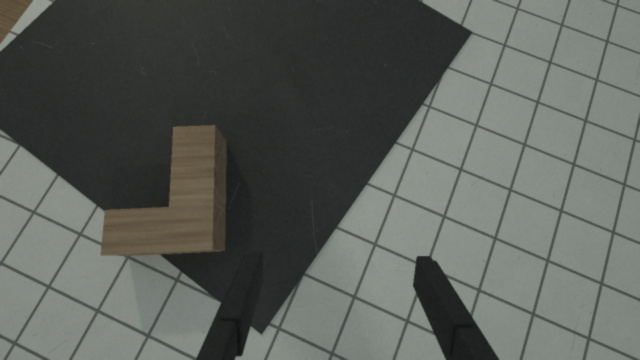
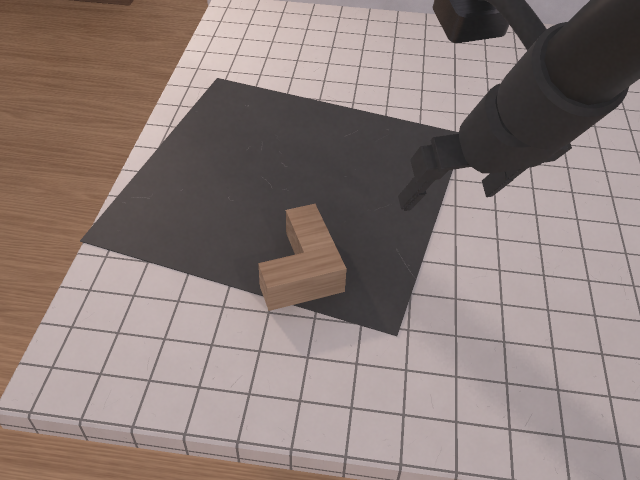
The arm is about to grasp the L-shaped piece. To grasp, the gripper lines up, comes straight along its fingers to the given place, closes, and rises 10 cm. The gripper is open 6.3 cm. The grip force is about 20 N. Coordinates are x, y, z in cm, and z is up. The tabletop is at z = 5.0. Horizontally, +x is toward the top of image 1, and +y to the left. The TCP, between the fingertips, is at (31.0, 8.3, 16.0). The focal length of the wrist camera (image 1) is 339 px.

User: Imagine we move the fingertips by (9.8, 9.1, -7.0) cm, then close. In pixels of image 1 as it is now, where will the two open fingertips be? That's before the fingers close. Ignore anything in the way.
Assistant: (150, 117) and (243, 120)

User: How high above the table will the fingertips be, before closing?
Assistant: 4.0 cm

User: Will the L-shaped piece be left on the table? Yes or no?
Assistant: Yes
